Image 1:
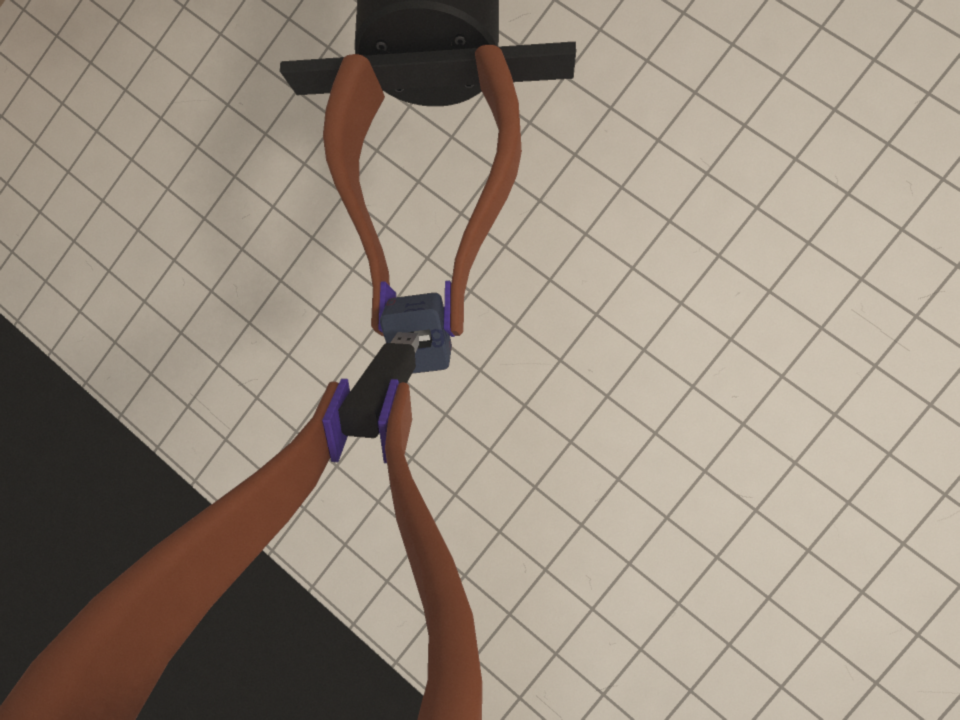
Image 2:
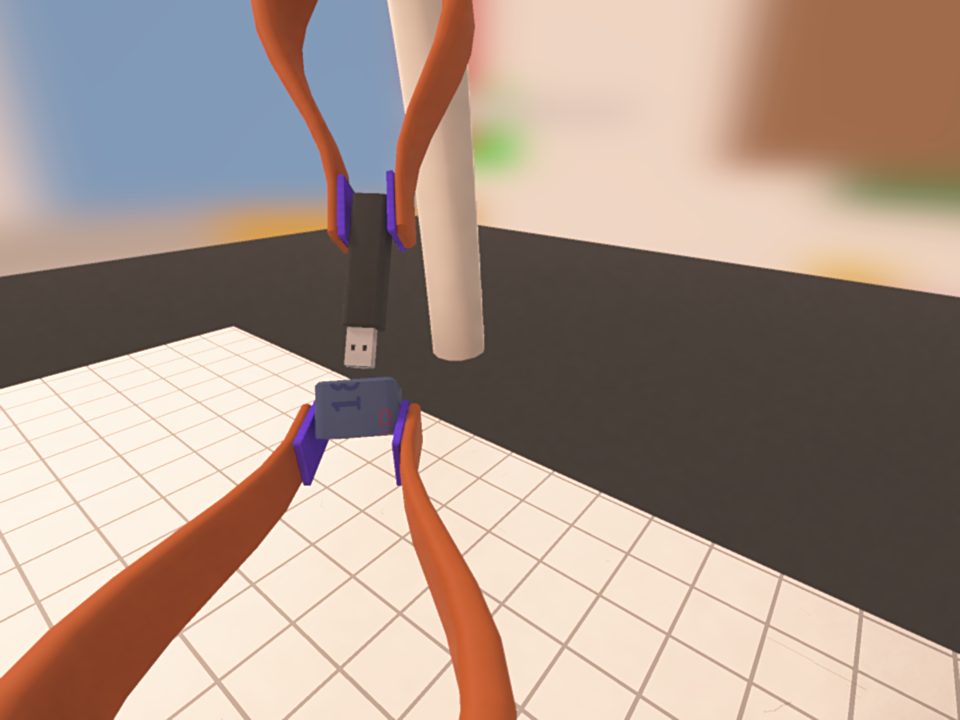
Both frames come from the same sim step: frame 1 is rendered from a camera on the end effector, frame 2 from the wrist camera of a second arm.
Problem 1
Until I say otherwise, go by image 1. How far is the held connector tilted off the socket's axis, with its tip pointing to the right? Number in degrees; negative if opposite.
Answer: 8.4
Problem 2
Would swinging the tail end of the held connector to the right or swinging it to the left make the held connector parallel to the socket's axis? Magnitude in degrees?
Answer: Right, 8.4°
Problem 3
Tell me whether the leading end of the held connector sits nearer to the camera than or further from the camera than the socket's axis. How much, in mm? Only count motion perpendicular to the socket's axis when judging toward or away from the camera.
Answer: Nearer, 0.8 mm
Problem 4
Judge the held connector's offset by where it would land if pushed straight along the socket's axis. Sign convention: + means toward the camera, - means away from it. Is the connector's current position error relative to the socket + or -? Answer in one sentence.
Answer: The error is +.
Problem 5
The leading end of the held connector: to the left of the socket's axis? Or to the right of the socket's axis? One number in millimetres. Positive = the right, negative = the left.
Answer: -4.4
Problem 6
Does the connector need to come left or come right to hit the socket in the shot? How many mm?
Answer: Right, 4.4 mm
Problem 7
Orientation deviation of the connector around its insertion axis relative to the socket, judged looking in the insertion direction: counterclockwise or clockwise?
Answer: clockwise
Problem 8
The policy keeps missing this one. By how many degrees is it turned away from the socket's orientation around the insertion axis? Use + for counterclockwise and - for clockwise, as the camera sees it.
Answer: -7.9°
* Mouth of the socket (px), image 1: (421, 339)
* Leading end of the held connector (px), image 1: (409, 340)
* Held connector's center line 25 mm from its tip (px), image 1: (388, 373)
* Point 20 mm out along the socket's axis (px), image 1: (414, 367)
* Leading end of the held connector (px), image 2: (360, 367)
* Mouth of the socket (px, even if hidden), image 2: (350, 384)
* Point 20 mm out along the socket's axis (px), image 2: (348, 321)
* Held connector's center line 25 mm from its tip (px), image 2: (367, 287)
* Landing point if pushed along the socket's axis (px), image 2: (361, 382)
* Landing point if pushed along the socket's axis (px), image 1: (410, 334)
